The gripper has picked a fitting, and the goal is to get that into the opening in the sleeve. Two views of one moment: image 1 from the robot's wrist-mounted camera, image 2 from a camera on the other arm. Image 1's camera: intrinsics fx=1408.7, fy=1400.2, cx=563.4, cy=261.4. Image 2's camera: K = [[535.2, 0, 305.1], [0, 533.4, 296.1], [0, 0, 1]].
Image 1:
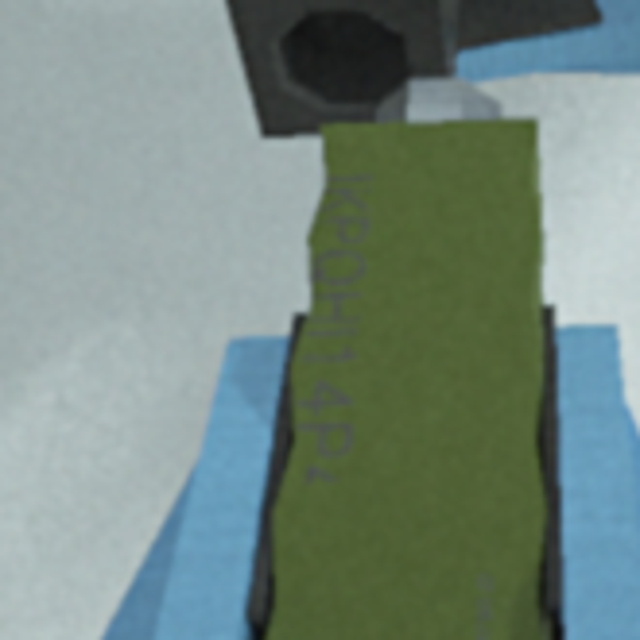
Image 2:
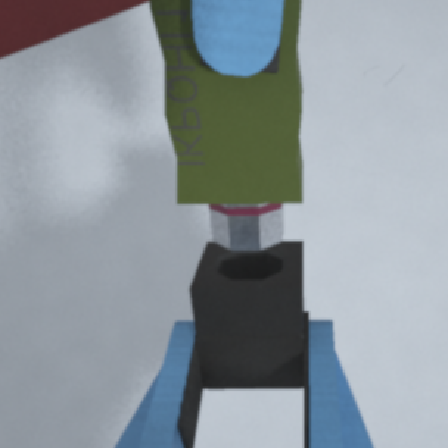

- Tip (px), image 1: (442, 122)
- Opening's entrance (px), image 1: (344, 63)
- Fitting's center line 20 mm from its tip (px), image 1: (435, 288)
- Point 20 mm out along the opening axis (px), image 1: (327, 214)
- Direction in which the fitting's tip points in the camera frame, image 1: [-0.03, -0.76, 0.64]
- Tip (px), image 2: (249, 236)
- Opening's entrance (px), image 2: (250, 262)
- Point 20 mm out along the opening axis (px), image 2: (243, 160)
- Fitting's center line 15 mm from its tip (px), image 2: (243, 146)
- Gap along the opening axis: 10.0 mm
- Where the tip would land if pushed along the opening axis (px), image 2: (252, 288)
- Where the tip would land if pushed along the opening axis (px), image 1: (445, 50)
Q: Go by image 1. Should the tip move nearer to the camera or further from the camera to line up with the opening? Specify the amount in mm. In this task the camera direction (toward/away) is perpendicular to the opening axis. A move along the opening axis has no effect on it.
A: 2.9 mm further
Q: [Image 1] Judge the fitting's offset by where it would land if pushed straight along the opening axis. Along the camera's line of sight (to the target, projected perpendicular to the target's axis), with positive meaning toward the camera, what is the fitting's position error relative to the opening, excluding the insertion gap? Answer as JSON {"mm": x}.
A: {"mm": 2.9}
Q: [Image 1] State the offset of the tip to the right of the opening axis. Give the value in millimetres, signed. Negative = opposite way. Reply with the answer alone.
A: 9.7
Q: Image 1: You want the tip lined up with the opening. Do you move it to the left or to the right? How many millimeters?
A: 9.7 mm left
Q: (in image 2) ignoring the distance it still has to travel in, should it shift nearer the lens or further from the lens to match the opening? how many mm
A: further from the lens, 10.1 mm
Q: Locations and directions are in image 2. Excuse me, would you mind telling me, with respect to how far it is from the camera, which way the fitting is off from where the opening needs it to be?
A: Too near the camera
